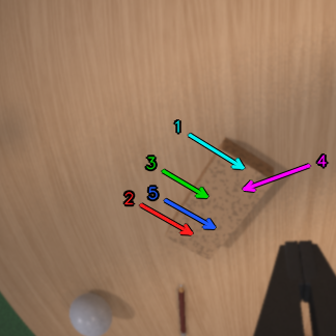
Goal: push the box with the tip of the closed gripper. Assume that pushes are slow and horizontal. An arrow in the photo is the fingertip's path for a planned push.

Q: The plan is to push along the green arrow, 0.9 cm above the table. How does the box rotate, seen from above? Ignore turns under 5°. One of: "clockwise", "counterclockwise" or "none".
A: none

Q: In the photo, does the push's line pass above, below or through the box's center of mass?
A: Through it

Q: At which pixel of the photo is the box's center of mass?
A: (216, 203)

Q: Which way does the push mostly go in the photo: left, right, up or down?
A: right

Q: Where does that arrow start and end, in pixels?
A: From (163, 171) to (206, 196)
